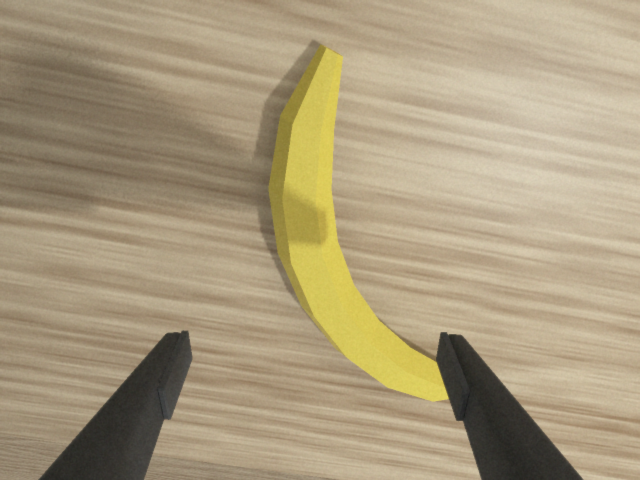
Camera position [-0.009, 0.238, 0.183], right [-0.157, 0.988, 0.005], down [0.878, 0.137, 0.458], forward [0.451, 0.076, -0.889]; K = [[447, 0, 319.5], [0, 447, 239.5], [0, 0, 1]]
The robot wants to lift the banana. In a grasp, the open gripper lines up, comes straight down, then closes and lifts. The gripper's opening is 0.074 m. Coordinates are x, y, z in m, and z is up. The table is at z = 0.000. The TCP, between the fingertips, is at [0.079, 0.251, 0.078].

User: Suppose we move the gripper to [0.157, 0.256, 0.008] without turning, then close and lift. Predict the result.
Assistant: A finger hits the banana on the way in.

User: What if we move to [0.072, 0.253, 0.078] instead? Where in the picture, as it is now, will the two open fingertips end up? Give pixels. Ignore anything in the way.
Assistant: [200, 325] and [452, 327]

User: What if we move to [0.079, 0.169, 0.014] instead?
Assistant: [31, 217] and [210, 218]

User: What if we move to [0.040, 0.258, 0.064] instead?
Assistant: [231, 210] and [486, 212]

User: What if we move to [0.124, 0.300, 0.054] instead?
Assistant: [326, 404] and [510, 405]

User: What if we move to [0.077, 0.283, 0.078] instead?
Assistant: [299, 351] and [542, 353]

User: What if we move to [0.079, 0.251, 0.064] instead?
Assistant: [202, 314] and [427, 316]

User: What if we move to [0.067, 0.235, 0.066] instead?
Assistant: [152, 278] and [391, 280]

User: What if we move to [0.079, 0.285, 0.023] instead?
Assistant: [307, 265] and [485, 266]
